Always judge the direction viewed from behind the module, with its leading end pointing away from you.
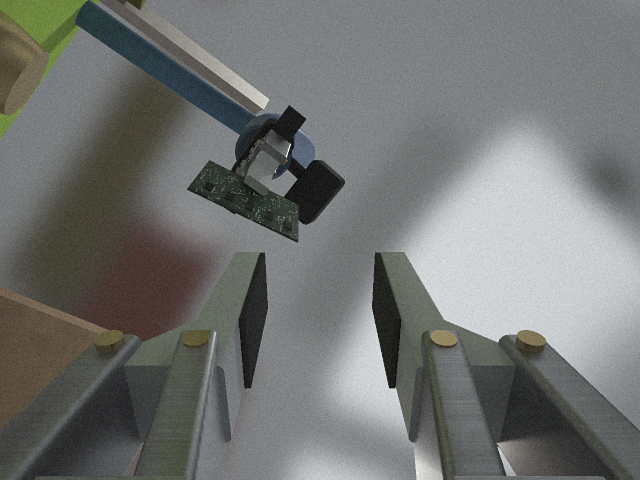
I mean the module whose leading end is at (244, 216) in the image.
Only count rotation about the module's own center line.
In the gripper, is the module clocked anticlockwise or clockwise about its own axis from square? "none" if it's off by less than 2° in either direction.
Clockwise
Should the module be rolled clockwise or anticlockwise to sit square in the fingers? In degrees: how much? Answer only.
9° anticlockwise
